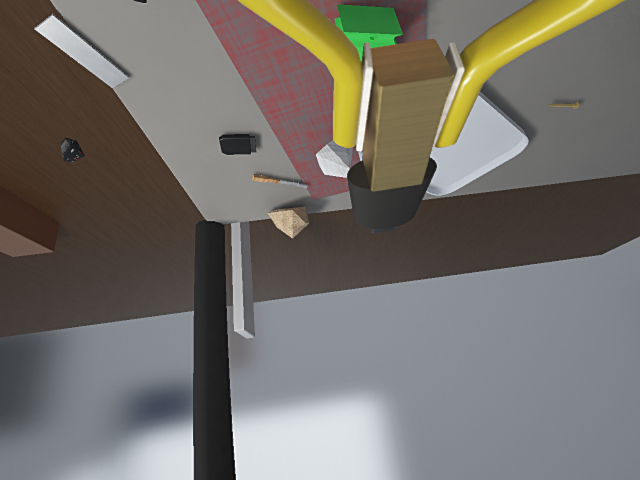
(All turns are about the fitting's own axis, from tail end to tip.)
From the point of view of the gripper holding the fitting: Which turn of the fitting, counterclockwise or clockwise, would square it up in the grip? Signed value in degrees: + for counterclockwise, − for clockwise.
-8
